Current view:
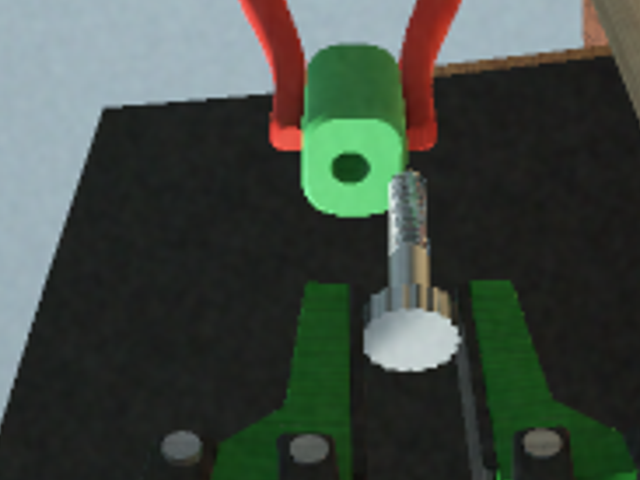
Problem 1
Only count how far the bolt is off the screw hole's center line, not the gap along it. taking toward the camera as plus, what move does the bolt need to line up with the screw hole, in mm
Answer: +3.4 mm
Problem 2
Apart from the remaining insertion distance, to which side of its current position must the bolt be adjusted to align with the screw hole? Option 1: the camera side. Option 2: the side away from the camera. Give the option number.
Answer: 1
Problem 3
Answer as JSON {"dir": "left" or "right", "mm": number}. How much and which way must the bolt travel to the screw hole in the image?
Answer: {"dir": "left", "mm": 9.5}
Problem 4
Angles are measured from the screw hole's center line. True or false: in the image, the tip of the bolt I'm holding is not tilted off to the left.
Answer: True
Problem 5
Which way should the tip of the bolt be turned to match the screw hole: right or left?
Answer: Left
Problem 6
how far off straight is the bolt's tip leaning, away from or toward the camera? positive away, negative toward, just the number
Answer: -4.7°
